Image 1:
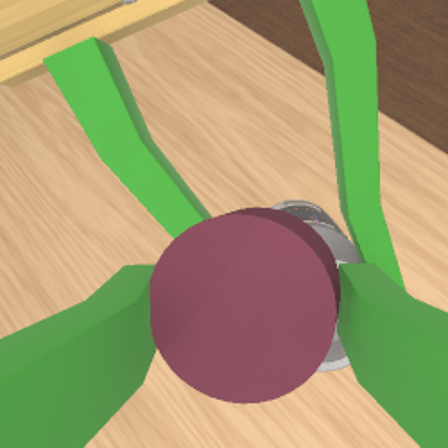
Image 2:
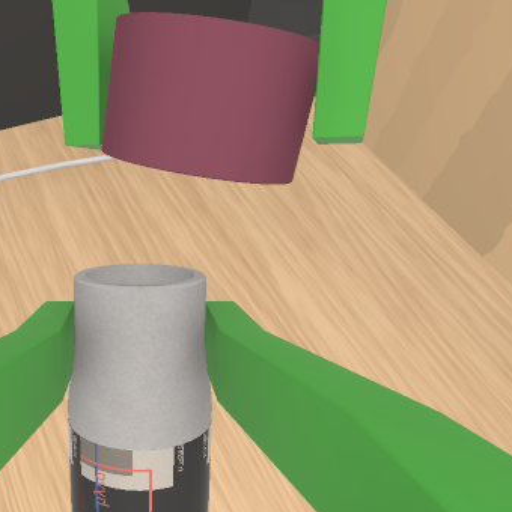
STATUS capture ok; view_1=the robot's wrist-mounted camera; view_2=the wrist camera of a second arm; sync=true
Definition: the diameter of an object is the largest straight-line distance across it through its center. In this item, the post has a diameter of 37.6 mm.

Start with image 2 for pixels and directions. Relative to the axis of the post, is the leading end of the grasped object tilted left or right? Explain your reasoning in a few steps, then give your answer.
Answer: Leading end at (196, 164)
20 mm back along its center line: (213, 66)
If it were straight, that would be at (198, 67)
The difference has a component of 14.3 px right
At about 4.76 px/mm, that's 14.3 / 4.76 = 3.0 mm
Its back end leans asin(3.0 / 20) = 9° that way, so its leading end points left
Final answer: Left
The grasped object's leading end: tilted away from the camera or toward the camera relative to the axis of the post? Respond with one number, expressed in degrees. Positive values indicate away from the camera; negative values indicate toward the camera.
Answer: 8
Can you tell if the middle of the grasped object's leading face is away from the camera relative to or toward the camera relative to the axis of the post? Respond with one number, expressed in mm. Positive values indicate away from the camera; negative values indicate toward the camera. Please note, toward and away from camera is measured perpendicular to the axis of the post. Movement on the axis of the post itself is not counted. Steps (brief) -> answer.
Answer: Image 2: leading end at (196, 164), post at (140, 273)
Image 1: leading end at (259, 288), post at (323, 317)
Let g be the gap along the axis, d the offset away from image 2's camera, and s the offset to the right in image 2
s ≈ 13.7 mm
In image 2 it looks 24.3 mm out along the axis: 0.98 g + 0.17 d - 0.01 s = 24.3
In image 1 it looks -12.7 mm out along the axis: 0.34 g + 0.94 d - 0.02 s = -12.7
Solving: g = 29.1 mm, d = -23.7 mm
Final answer: -23.7
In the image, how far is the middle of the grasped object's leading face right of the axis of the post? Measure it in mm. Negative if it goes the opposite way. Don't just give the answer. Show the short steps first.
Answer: Leading end at (196, 164), post at (140, 273)
Gap along the axis ≈ 29.0 mm
Pushed straight on, it lands at (192, 291)
Its miss has a component of 52.5 px right
Scale that way ≈ 3.84 px/mm
Offset = 52.5 / 3.84 = 13.7 mm
Final answer: 13.7
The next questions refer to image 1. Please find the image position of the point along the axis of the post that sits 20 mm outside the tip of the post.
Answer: (332, 340)
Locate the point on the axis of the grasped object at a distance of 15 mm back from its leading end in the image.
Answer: (248, 300)
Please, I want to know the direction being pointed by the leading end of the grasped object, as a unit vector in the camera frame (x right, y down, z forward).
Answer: [0.18, -0.14, 0.97]
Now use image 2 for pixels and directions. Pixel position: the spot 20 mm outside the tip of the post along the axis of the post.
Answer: (140, 202)
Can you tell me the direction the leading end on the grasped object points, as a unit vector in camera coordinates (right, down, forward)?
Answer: [-0.14, 0.91, 0.38]
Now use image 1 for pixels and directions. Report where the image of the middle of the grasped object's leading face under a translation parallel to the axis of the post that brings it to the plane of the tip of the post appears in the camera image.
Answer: (257, 262)
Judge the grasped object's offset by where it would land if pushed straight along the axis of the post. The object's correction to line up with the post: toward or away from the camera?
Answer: Away
